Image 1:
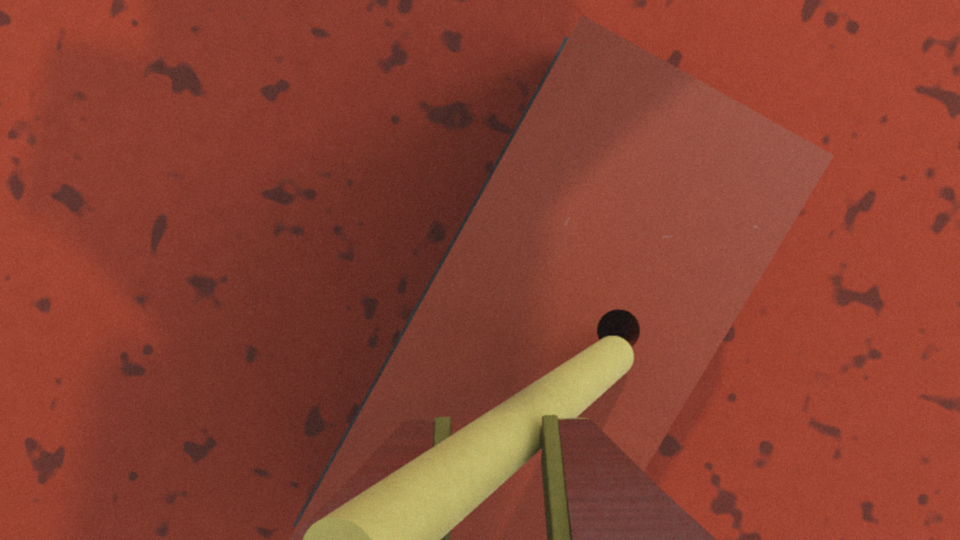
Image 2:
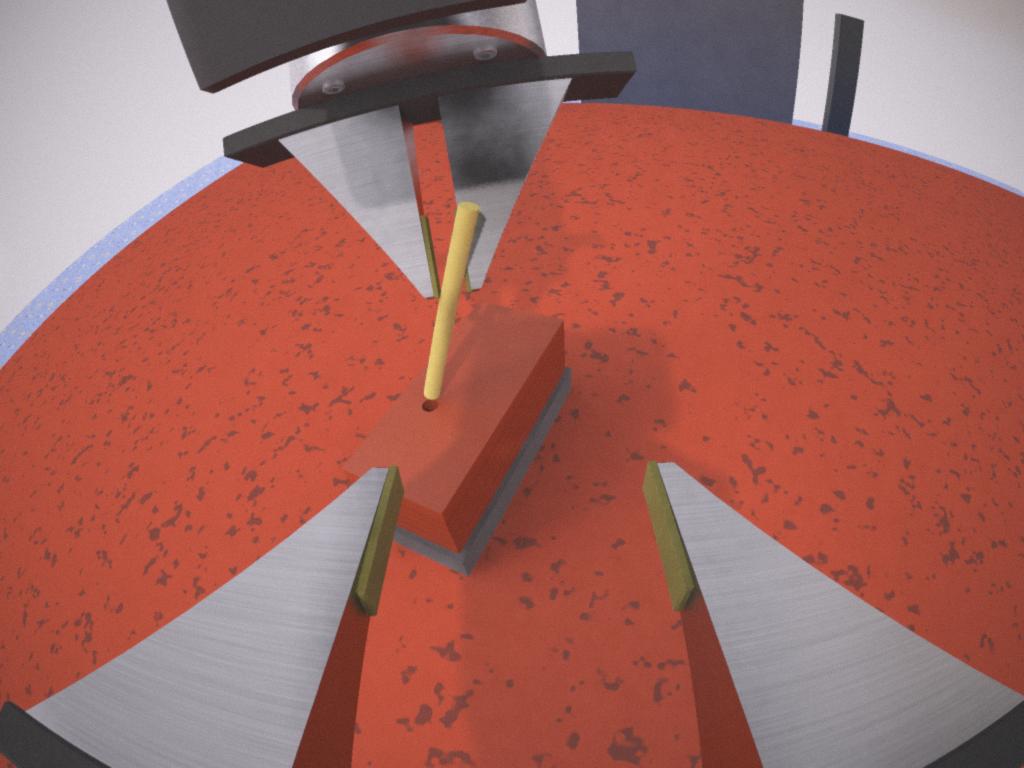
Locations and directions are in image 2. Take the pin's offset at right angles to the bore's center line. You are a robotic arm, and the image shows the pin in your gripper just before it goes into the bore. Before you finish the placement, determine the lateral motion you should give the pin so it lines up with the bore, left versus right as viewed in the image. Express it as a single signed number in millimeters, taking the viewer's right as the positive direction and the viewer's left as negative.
-1.5 mm

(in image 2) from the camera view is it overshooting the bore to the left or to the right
to the right

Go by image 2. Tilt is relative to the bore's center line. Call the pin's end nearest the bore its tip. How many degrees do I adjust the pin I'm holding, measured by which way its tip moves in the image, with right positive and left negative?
19°

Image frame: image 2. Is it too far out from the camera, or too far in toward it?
Too far out from the camera, 2.4 mm.

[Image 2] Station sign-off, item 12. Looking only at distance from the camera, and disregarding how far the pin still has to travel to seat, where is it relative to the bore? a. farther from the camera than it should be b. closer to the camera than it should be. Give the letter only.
a
